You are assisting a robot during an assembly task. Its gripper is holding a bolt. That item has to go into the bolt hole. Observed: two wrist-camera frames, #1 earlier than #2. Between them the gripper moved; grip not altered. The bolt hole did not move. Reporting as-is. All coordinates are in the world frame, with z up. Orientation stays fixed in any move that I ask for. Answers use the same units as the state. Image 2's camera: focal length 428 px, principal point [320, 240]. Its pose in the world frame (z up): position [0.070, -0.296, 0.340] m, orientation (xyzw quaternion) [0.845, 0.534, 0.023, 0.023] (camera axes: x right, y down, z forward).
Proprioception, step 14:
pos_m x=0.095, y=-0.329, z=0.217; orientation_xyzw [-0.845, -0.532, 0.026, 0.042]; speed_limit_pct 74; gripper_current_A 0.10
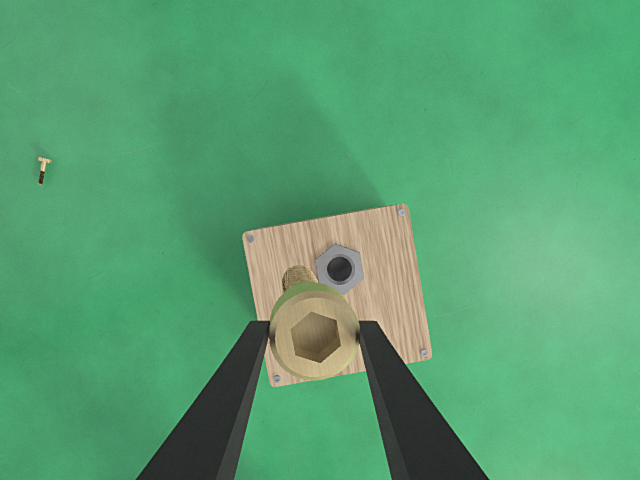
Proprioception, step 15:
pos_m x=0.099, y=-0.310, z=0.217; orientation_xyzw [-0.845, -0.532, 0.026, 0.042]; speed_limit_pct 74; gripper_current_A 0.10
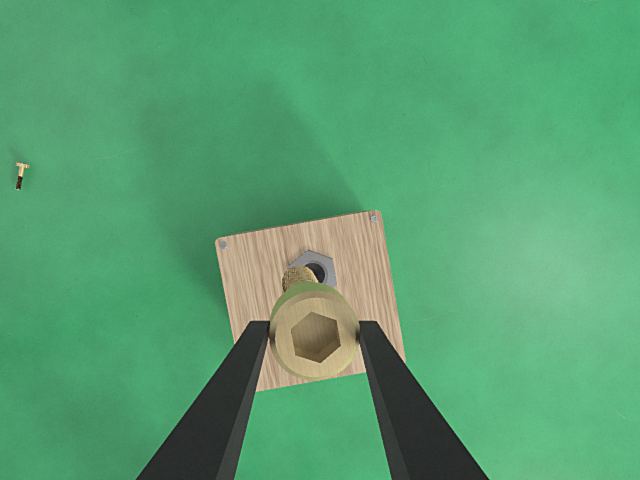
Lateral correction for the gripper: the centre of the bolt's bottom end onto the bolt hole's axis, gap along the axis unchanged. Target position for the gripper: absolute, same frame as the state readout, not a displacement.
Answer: x=0.111, y=-0.309, z=0.217
